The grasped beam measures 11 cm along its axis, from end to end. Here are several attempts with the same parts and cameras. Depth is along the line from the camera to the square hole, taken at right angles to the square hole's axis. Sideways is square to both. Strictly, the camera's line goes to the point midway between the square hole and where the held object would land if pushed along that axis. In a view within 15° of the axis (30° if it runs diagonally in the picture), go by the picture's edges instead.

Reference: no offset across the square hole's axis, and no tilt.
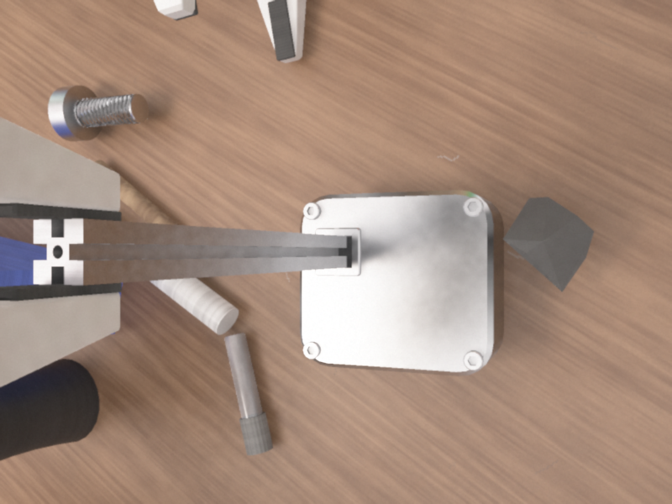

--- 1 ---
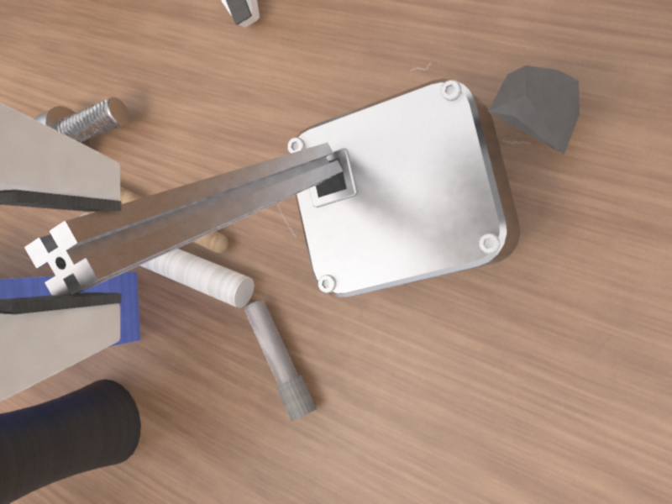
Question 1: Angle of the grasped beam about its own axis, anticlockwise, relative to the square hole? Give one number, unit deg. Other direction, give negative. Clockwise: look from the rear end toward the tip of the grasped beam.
10
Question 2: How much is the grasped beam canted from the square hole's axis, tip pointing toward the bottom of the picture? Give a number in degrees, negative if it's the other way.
-13
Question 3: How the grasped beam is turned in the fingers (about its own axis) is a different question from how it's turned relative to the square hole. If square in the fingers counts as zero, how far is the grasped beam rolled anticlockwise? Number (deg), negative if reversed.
24
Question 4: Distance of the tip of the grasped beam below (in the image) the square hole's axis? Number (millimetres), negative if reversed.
-4
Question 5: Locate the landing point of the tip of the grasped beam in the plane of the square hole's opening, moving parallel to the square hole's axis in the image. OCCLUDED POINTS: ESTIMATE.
(326, 164)
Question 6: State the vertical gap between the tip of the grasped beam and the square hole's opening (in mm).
3

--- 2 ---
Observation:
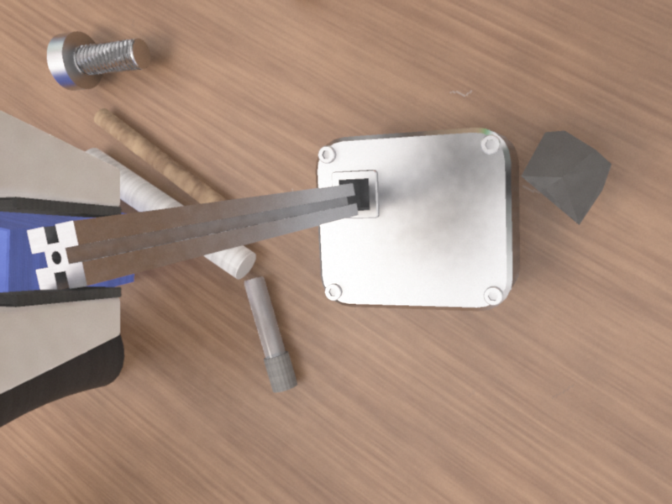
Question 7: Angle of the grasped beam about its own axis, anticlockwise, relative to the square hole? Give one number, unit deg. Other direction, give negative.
8
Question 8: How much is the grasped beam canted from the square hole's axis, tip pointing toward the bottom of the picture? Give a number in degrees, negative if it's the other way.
-1
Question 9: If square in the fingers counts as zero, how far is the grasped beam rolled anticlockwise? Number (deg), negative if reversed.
8
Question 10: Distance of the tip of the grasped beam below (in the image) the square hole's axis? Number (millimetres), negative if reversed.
2
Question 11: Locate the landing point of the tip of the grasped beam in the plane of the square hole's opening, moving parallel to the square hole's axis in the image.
(350, 200)
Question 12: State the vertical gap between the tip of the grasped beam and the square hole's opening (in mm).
9

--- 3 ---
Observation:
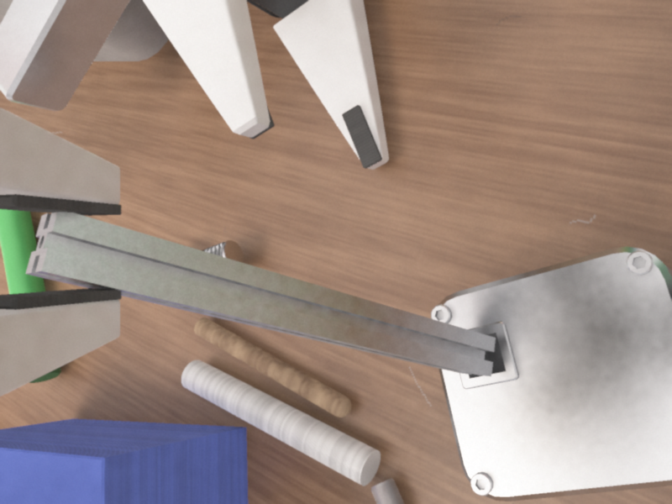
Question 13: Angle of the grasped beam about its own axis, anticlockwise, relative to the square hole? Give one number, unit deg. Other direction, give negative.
-16
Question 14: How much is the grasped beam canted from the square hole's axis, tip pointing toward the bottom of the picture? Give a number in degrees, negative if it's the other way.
14
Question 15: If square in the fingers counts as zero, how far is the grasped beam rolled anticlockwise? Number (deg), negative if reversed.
4
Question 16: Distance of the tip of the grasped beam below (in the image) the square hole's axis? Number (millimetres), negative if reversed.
0
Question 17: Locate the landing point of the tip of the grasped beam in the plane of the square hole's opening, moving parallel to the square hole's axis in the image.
(482, 355)
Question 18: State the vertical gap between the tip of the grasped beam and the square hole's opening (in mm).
4

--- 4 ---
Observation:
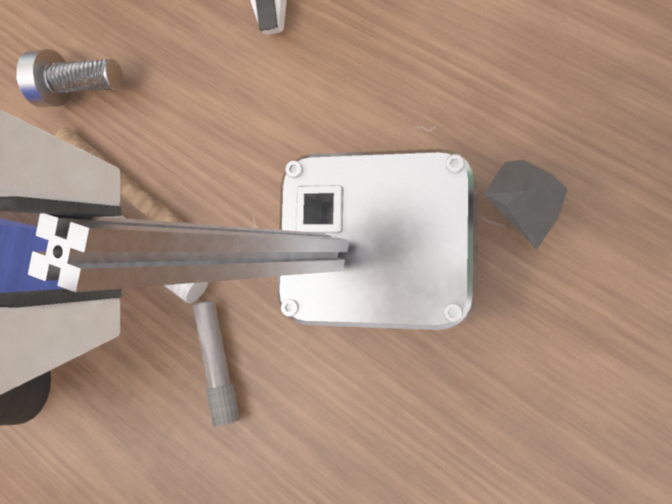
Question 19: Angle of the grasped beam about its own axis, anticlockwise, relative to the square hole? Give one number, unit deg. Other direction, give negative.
-15
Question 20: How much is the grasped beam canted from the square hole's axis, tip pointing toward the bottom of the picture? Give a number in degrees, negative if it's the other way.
-6
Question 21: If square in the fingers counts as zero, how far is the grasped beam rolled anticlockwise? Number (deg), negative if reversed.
-15
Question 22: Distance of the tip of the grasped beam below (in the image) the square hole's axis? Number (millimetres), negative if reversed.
11
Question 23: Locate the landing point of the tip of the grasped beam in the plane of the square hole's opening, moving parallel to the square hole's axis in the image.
(334, 252)
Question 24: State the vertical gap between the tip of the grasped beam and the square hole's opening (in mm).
3

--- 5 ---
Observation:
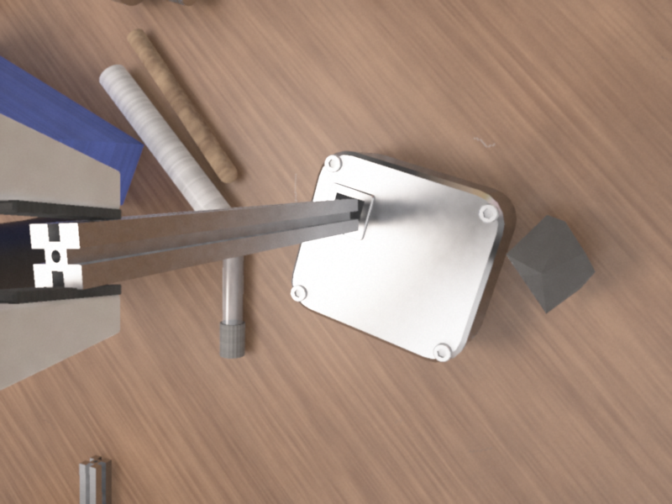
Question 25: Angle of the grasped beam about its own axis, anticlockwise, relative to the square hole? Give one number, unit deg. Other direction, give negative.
19
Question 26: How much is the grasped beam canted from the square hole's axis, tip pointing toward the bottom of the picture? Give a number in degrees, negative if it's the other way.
0
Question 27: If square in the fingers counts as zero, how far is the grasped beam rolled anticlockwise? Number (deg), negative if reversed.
0
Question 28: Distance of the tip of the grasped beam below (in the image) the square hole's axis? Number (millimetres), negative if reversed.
1
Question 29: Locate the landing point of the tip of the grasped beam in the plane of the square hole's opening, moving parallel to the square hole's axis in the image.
(352, 214)
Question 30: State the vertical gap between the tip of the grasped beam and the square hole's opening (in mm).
7

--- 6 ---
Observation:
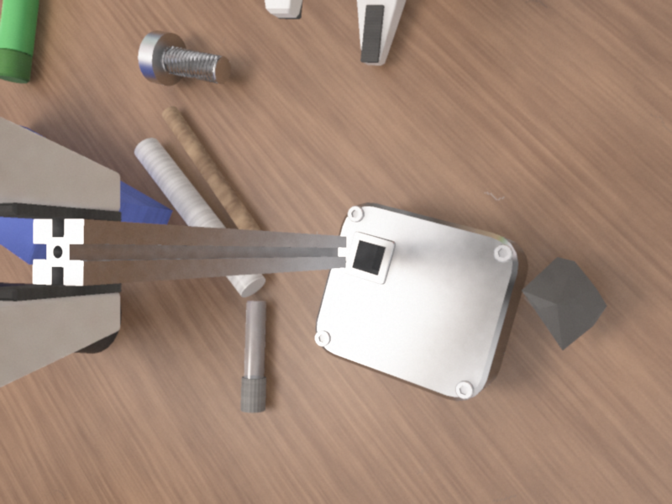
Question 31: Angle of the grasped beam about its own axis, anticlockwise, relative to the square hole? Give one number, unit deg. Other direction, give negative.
14
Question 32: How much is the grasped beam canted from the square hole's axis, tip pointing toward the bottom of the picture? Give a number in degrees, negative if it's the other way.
-2
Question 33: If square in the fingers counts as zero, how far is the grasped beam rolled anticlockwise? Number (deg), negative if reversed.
-1
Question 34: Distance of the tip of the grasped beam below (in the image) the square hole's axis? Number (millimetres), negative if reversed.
-1
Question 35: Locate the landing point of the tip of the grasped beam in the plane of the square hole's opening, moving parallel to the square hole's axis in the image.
(358, 254)
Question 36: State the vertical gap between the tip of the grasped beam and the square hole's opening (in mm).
22

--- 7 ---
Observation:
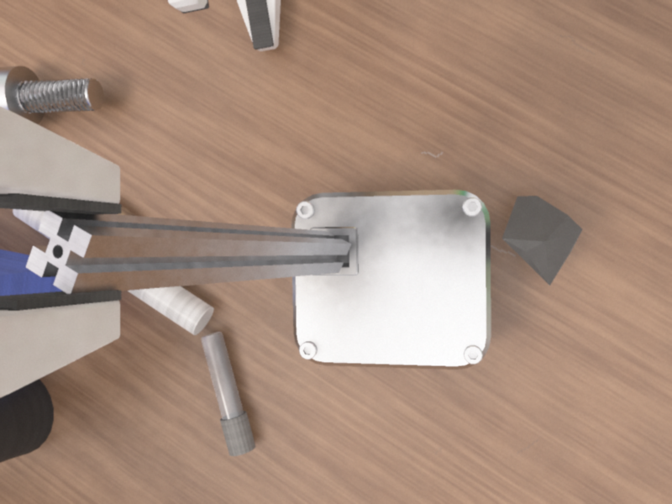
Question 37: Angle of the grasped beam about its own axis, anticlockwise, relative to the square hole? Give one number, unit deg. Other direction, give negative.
-25
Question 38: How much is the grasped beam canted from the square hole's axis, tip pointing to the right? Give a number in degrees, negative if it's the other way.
11
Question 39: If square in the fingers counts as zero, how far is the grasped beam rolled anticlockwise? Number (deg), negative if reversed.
-25
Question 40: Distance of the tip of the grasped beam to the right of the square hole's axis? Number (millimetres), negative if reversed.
0
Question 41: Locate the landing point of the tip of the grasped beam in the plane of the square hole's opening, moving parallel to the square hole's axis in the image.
(333, 251)
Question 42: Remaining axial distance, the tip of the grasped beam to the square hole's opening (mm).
Can't tell exactly when looking along the axis: probably 0 to 14 mm. A look from the side would help.
